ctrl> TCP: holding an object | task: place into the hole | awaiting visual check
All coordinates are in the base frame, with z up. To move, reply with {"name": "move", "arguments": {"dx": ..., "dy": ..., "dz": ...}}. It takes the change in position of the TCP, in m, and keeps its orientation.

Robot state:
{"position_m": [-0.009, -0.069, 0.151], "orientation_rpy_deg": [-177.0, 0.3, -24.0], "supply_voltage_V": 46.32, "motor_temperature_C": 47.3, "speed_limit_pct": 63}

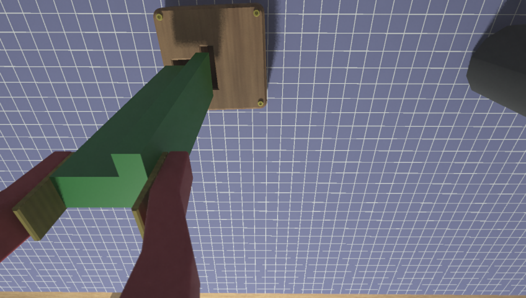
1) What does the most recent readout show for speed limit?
63%
